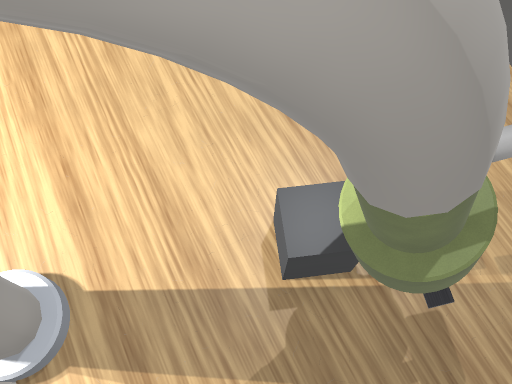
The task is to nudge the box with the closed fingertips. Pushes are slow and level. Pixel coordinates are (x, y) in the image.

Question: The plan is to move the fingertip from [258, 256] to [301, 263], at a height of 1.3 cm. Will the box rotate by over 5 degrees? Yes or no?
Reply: Yes
